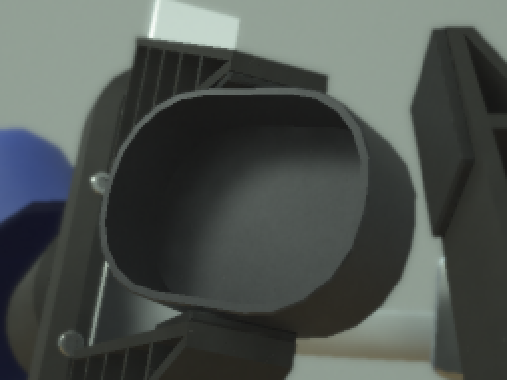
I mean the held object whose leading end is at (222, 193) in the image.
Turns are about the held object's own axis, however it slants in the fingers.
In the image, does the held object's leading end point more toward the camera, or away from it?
Toward
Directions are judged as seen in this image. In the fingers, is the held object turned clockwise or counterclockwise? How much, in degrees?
Clockwise, 5.0°
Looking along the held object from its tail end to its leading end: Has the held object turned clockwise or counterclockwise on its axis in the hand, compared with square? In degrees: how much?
Counterclockwise, 5.0°
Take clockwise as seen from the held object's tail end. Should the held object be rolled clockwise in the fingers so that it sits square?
Yes
